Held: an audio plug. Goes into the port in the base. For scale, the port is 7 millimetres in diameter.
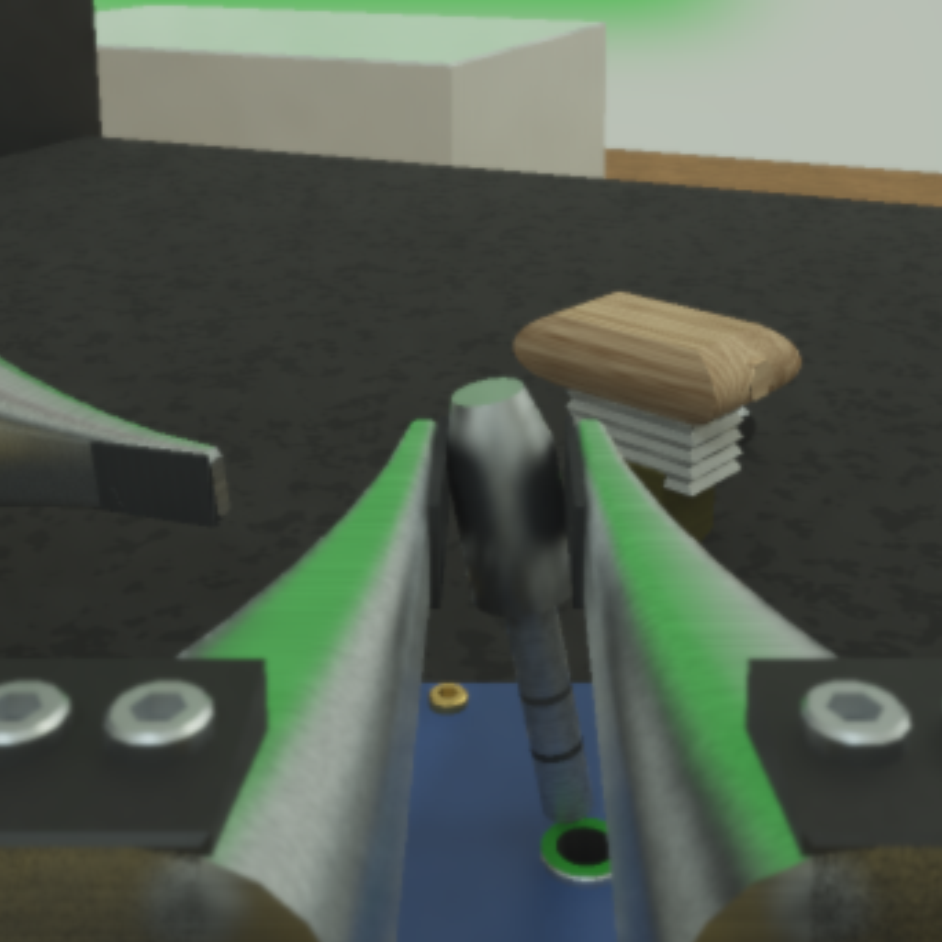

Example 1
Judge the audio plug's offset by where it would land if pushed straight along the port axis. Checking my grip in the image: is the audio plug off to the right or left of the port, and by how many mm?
Left, 1.9 mm

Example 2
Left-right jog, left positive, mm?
-1.9 mm

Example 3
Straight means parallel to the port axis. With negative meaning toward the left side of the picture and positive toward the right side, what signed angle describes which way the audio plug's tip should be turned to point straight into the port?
-10.3°

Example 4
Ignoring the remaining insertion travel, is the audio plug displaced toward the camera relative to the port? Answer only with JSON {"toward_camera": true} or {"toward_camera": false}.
{"toward_camera": false}

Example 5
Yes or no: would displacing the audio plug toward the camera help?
Yes

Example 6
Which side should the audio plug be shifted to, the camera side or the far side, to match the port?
The camera side, 5.4 mm.
